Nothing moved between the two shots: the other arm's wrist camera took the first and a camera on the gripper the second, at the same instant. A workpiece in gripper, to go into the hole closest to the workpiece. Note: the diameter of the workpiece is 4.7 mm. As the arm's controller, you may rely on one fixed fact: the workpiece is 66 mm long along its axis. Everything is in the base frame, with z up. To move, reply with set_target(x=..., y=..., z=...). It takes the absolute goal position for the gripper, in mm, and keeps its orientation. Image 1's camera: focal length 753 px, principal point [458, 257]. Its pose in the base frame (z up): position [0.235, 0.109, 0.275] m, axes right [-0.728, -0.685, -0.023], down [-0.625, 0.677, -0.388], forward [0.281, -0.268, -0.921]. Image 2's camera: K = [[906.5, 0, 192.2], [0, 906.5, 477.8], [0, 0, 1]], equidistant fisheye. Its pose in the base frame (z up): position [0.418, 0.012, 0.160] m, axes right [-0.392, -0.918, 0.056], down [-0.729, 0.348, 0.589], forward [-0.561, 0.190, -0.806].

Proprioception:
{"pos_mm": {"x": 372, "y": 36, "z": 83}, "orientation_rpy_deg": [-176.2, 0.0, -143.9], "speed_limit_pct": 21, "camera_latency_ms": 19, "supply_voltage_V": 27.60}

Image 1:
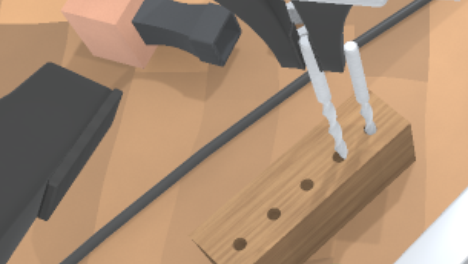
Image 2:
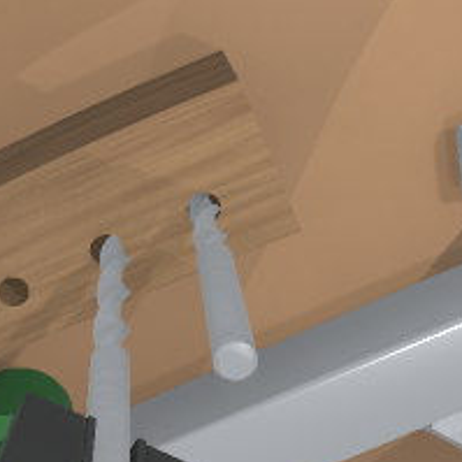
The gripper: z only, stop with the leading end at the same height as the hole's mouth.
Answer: set_target(x=372, y=36, z=83)
